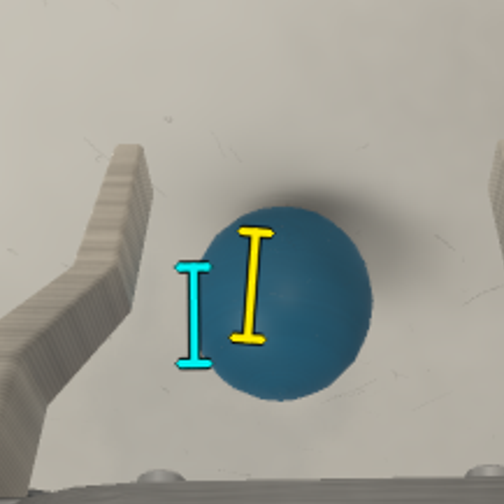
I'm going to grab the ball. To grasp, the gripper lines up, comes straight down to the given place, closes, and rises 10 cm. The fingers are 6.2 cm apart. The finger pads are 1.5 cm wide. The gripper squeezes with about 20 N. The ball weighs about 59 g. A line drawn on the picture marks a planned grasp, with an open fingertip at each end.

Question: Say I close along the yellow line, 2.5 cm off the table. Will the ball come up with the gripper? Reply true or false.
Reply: true
